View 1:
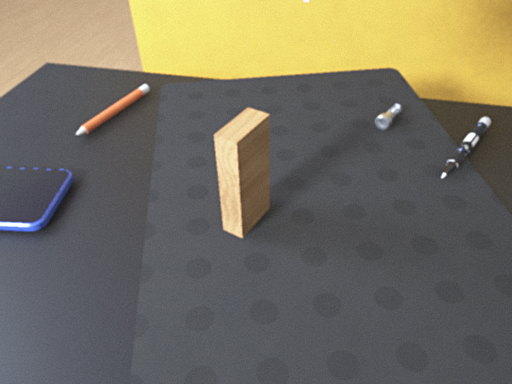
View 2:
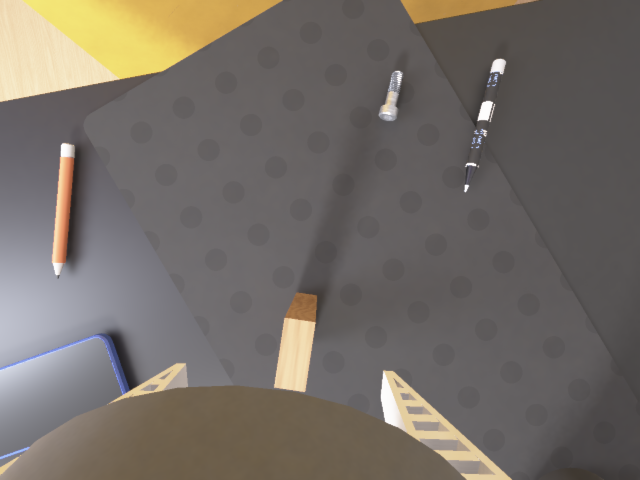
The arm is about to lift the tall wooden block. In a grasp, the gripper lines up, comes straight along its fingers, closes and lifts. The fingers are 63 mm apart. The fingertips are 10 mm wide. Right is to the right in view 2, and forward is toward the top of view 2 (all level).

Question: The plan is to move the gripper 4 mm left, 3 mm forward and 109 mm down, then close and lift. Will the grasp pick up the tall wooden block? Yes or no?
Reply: Yes

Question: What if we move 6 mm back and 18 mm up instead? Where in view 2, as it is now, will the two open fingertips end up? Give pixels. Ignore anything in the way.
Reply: (157, 431) and (396, 439)

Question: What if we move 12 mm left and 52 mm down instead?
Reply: (207, 330) and (336, 335)

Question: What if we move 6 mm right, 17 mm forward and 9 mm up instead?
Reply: (194, 331) and (407, 338)

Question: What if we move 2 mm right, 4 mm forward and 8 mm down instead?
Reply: (202, 357) and (383, 363)
